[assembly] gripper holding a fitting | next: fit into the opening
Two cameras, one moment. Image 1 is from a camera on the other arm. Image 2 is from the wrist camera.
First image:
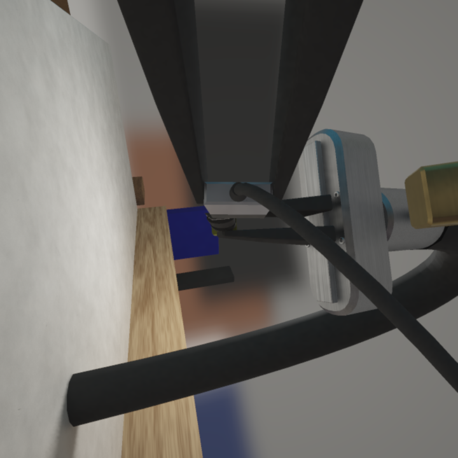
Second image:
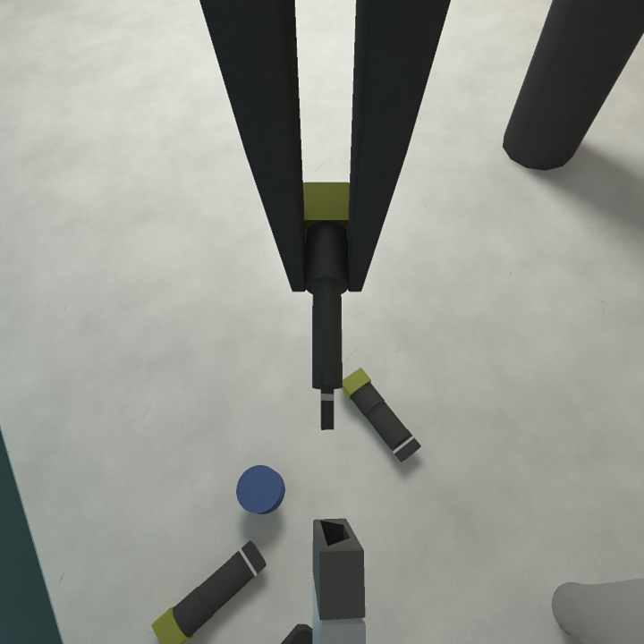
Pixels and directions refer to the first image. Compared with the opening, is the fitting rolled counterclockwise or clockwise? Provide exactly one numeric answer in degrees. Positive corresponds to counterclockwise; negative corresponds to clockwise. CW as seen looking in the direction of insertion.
-5
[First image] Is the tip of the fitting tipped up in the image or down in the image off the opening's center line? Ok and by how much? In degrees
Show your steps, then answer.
Tip at (219, 214)
50 mm back along its center line: (224, 224)
If it were straight, that would be at (224, 224)
The difference has a component of 0.0 px down in the image
At about 1.43 px/mm, that's 0.0 / 1.43 = 0.0 mm
Its tail end leans asin(0.0 / 50) = 0° that way
=> 0°
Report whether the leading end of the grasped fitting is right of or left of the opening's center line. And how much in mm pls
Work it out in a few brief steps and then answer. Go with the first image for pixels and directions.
Tip at (219, 214), opening at (238, 209)
Gap along the axis ≈ 19.9 mm
Pushed straight in, it lands at (216, 208)
Its miss has a component of 21.5 px left
Scale that way ≈ 2.19 px/mm
Offset = 21.5 / 2.19 = 9.8 mm
=> Left, 9.8 mm
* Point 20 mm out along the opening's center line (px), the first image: (238, 215)
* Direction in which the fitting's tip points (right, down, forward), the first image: [0.00, -0.09, -1.00]
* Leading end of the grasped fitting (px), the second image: (327, 429)
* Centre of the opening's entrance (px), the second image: (335, 531)
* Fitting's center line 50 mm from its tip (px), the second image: (326, 235)
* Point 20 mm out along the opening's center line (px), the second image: (334, 429)
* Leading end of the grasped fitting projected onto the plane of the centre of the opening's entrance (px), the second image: (328, 520)
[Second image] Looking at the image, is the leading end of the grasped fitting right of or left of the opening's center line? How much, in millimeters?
Left, 1.5 mm
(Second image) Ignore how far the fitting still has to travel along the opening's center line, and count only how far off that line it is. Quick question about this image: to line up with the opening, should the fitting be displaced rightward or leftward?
It should be displaced rightward.
